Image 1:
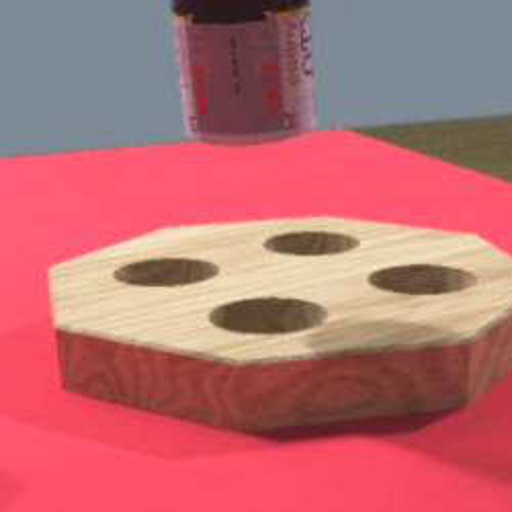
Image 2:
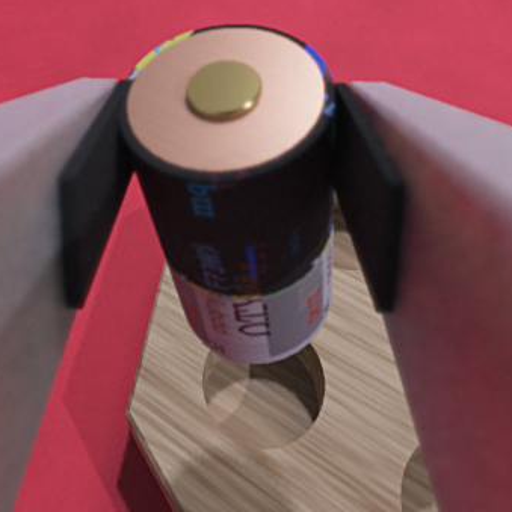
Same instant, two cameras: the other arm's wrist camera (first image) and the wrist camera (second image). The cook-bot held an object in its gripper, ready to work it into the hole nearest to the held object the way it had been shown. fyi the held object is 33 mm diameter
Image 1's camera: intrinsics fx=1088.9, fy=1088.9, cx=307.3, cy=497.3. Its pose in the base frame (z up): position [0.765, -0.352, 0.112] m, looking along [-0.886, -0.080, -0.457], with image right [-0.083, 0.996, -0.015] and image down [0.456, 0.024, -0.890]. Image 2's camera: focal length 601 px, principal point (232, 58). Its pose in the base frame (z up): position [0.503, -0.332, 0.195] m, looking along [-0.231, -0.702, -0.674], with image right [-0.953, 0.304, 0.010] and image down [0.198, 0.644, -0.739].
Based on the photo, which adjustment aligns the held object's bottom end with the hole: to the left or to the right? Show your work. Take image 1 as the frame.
Bottom at (251, 128), hole at (268, 315)
Gap along the axis ≈ 50.1 mm
Pushed straight in, it lands at (258, 318)
Its miss has a component of 9.7 px to the left
Scale that way ≈ 3.62 px/mm
Offset = 9.7 / 3.62 = 2.7 mm
Final answer: right
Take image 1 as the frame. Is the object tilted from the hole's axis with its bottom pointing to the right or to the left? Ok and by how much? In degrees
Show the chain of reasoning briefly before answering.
Bottom at (251, 128)
20 mm back along its center line: (244, 45)
If it were straight, that would be at (248, 44)
The difference has a component of 4.1 px to the left
At about 4.08 px/mm, that's 4.1 / 4.08 = 1.0 mm
Its upper end leans asin(1.0 / 20) = 3° that way, so its bottom points to the right
Final answer: right, 3 degrees
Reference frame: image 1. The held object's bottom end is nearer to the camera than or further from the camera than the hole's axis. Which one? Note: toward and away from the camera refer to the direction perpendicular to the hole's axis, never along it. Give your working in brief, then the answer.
Image 1: bottom at (251, 128), hole at (268, 315)
Image 2: bottom at (256, 285), hole at (263, 378)
Let g be the gap along the axis, d the offset away from image 1's camera, and s the offset to the right in image 1
s ≈ -2.7 mm
In image 1 it looks 46.8 mm out along the axis: 0.95 g + 0.3 d = 46.8
In image 2 it looks -3.9 mm across the axis (right is positive): 0.83 d + 0.56 s = -3.9
Solving: g = 50.2 mm, d = -2.9 mm
Final answer: nearer
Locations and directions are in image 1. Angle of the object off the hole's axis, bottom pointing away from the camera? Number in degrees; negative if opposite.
6
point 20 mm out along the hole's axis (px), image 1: (265, 243)
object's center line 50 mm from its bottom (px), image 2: (232, 138)
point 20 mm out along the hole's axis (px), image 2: (267, 348)
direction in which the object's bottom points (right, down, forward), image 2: [0.10, 0.74, 0.67]
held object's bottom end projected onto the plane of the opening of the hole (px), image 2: (249, 374)
